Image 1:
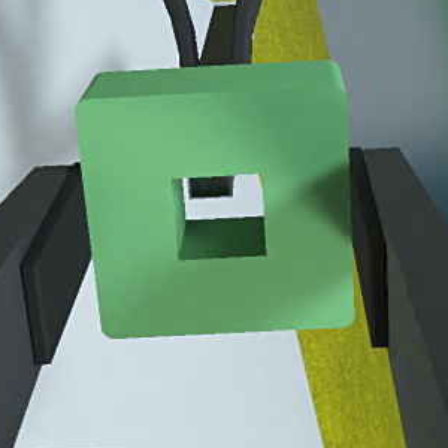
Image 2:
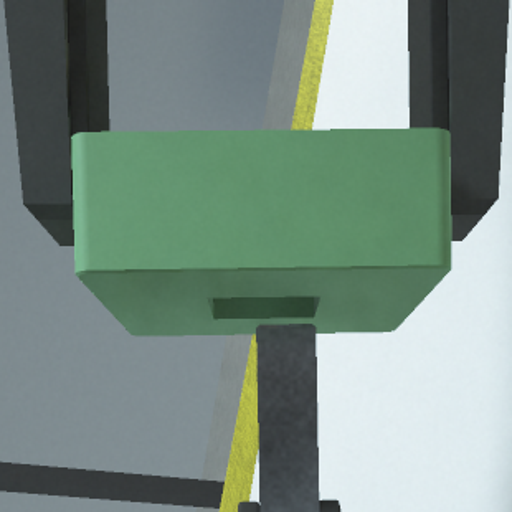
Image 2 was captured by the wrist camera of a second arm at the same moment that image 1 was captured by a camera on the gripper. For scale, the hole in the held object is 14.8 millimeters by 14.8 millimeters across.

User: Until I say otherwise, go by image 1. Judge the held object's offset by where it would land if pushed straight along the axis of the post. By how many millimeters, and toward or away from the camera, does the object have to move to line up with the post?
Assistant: 1.4 mm away from the camera.

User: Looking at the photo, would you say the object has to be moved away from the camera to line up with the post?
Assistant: Yes

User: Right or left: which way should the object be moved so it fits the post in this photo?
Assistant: left

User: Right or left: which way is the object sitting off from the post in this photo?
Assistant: right
